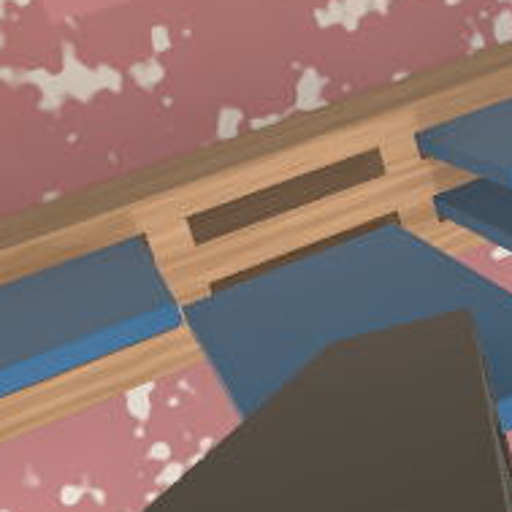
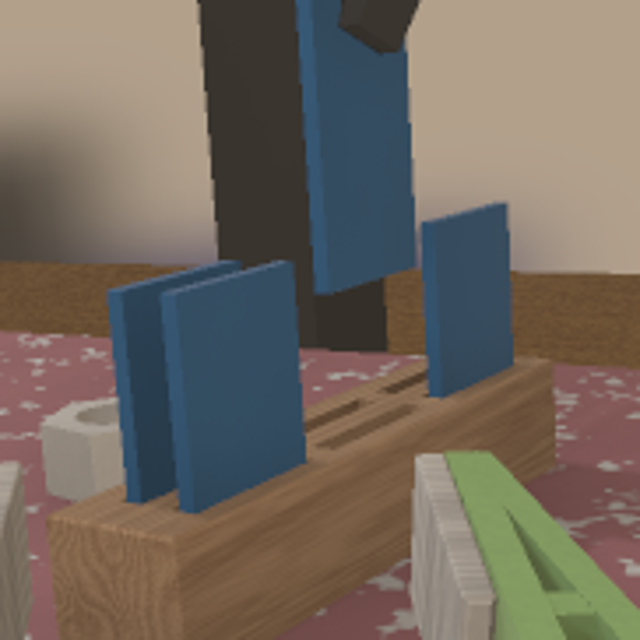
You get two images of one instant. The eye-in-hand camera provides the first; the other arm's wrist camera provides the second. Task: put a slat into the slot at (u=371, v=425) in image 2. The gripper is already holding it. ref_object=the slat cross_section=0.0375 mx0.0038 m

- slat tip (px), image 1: x=294, y=273
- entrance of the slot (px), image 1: x=289, y=195
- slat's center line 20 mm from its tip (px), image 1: x=328, y=306
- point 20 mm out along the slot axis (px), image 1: x=317, y=215
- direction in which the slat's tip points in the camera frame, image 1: [-0.37, -0.13, 0.92]
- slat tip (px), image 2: x=368, y=279
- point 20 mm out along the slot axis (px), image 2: x=366, y=339
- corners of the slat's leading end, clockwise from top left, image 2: x=315, y=294, x=403, y=266, x=417, y=266, x=329, y=294
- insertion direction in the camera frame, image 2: [0.08, 0.97, 0.22]
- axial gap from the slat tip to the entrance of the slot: 31.9 mm
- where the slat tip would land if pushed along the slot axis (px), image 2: x=376, y=414
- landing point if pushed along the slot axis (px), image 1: x=252, y=233
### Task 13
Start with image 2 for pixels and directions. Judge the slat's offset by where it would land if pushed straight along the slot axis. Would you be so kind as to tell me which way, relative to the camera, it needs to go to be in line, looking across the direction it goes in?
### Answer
Toward the camera
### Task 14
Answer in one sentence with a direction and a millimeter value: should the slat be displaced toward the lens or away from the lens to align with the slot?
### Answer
It should be displaced 9.9 mm toward the lens.
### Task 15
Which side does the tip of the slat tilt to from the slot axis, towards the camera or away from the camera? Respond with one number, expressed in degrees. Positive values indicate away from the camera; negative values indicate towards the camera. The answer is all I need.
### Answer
0
